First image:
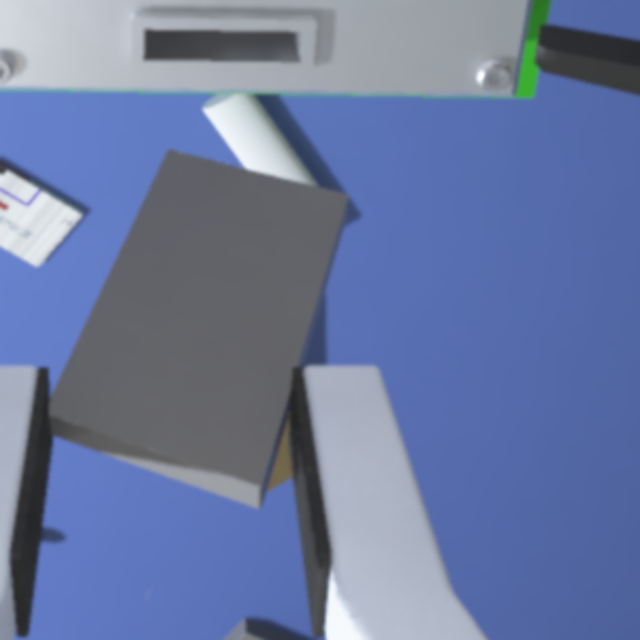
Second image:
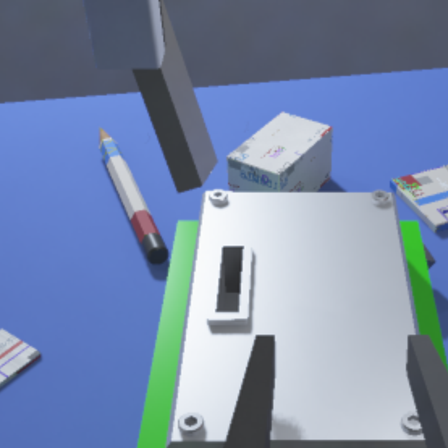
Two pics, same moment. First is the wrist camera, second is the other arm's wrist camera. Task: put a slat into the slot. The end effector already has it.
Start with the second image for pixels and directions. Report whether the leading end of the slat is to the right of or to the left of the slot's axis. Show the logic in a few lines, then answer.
Tip at (199, 176), slot at (230, 277)
Gap along the axis ≈ 34.3 mm
Pushed straight in, it lands at (210, 286)
Its miss has a component of 20.8 px left
Scale that way ≈ 3.71 px/mm
Offset = 20.8 / 3.71 = 5.6 mm
=> Left
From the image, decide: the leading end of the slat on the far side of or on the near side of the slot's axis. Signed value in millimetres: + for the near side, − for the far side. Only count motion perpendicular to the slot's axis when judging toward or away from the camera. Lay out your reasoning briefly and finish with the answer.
The second image: tip at (199, 176), slot at (230, 277)
The first image: tip at (256, 182), slot at (222, 46)
Let g be the gap along the axis, d the offset away from the second image's camera, and s the offset to the right in the second image
s ≈ -5.6 mm
In the second image it looks 24.4 mm out along the axis: 0.77 g + 0.64 d + 0.01 s = 24.4
In the first image it looks 3.0 mm across the axis (right is positive): -1.0 d + 0.01 s = 3.0
Solving: g = 34.3 mm, d = -3.1 mm
=> 3.1
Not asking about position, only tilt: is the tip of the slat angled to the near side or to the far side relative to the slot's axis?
Near side
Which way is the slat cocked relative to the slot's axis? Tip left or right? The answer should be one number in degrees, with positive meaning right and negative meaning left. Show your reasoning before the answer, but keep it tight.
Tip at (199, 176)
20 mm back along its center line: (169, 93)
If it were straight, that would be at (192, 98)
The difference has a component of 22.6 px left
At about 4.5 px/mm, that's 22.6 / 4.5 = 5.0 mm
Its tail end leans asin(5.0 / 20) = 14° that way, so its tip points right
=> 14
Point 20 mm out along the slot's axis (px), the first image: (228, 103)
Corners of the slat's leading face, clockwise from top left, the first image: (168, 147), (349, 193), (346, 218), (170, 172)
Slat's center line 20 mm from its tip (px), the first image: (214, 293)
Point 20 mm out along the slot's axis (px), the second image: (225, 217)
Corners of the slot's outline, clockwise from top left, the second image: (222, 246), (244, 246), (239, 313), (215, 313)
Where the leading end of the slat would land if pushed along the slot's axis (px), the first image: (242, 71)
